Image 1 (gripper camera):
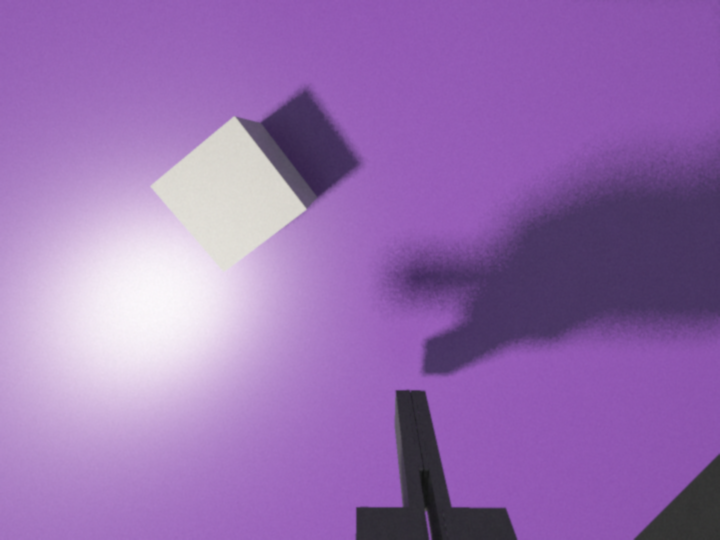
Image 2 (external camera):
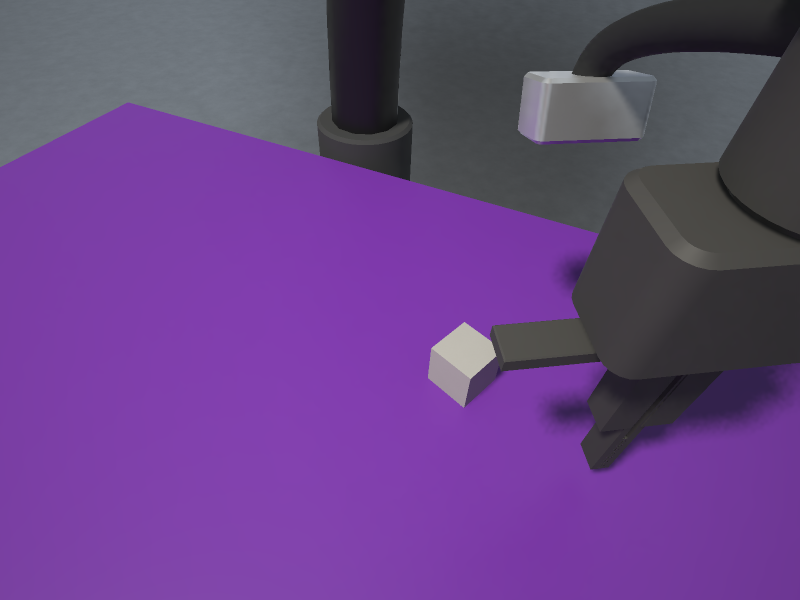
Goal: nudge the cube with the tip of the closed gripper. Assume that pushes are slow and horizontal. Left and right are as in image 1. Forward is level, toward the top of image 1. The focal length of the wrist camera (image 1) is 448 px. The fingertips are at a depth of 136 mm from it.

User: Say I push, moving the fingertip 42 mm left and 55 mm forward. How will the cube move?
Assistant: It slides along with almost no turn.

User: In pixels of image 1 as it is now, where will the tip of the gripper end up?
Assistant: [261, 228]
